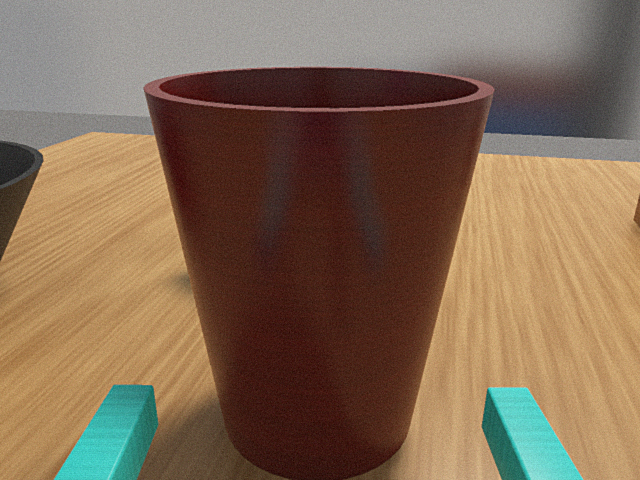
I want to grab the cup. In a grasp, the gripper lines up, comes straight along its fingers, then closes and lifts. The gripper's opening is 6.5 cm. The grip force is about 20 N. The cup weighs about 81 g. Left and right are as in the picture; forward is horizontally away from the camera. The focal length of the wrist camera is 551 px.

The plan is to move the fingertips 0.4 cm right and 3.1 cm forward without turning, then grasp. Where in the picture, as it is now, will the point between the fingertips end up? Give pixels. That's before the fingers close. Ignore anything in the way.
(336, 324)

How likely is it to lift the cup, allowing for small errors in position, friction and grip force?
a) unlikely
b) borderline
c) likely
a
